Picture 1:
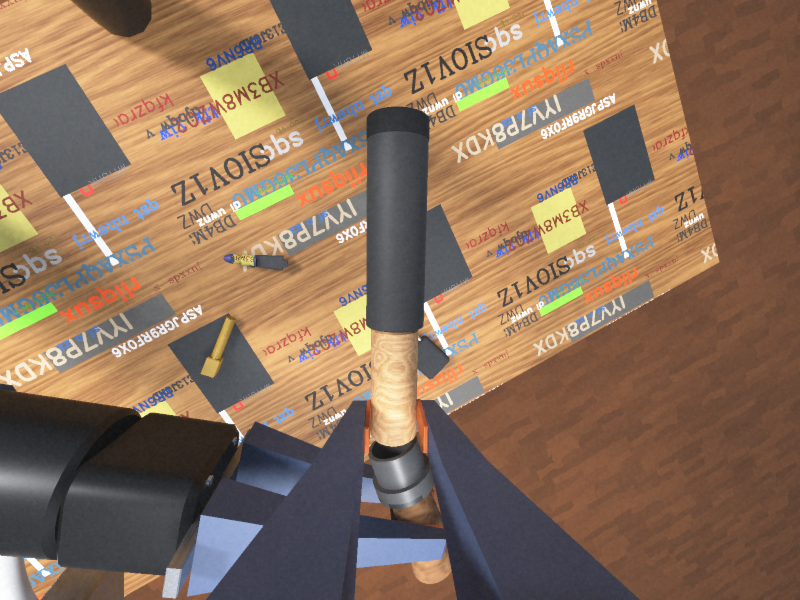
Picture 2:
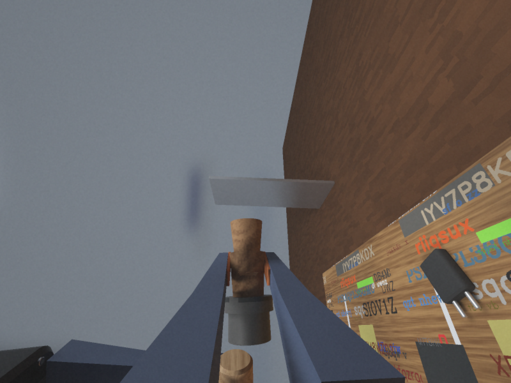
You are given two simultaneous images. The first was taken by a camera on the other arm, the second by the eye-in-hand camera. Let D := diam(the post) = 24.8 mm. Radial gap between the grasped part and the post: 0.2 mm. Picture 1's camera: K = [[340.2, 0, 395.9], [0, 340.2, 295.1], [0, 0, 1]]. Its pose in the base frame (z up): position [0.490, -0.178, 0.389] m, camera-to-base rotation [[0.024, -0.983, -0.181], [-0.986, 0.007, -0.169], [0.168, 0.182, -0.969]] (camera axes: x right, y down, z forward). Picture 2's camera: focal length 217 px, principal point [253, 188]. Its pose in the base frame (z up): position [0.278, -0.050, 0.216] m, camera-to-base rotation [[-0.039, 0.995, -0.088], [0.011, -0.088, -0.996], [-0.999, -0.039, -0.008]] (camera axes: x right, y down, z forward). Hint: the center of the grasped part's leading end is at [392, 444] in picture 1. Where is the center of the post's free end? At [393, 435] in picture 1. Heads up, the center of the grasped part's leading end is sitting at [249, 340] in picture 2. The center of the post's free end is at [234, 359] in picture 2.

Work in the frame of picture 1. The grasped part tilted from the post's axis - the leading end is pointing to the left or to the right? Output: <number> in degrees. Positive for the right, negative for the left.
-19
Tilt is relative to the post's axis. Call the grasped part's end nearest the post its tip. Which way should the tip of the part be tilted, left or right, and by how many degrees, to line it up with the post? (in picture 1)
Right, 19 degrees
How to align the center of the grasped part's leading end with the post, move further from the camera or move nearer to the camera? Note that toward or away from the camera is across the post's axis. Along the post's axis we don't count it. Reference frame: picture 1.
nearer
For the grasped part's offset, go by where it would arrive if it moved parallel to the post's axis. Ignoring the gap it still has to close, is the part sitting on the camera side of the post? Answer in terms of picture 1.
No
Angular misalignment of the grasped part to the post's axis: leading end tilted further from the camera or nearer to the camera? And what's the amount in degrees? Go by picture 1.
1° nearer
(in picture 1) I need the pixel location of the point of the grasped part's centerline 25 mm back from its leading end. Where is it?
[405, 480]
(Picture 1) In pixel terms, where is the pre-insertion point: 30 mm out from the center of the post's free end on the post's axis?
[392, 485]
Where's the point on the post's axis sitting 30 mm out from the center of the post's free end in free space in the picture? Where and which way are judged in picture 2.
[235, 313]
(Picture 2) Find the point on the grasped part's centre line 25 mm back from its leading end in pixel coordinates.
[248, 299]
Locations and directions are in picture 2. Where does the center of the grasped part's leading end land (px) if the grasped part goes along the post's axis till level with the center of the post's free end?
[249, 357]
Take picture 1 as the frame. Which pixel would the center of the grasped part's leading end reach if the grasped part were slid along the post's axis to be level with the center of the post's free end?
[392, 425]
